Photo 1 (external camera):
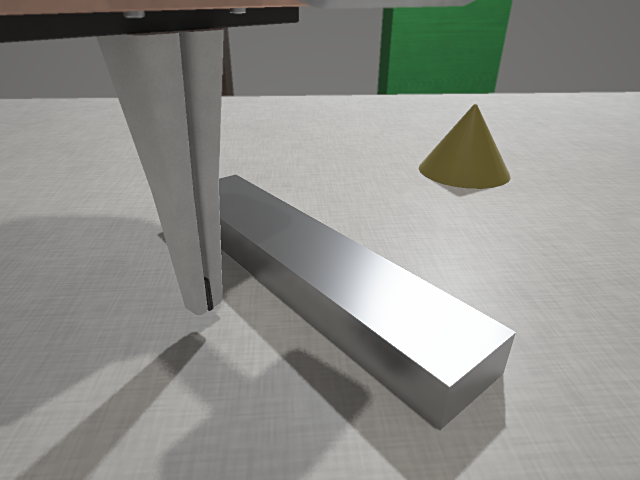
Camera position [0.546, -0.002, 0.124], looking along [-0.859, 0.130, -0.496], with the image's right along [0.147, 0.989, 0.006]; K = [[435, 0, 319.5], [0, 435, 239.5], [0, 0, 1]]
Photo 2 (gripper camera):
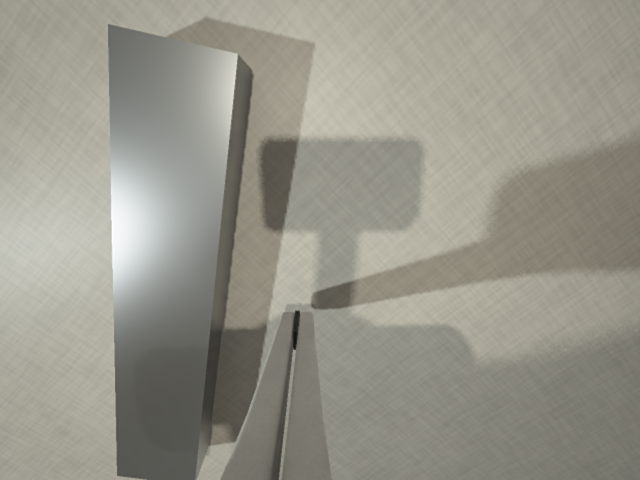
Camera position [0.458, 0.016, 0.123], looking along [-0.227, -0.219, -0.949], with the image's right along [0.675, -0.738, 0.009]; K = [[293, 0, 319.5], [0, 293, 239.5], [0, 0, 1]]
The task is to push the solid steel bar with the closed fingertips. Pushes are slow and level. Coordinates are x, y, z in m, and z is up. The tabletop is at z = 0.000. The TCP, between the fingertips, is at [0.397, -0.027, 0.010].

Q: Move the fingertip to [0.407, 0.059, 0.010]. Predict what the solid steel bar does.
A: It slides, and turns counterclockwise by about 20° (seen from above).

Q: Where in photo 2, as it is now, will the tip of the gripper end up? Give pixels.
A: [140, 166]
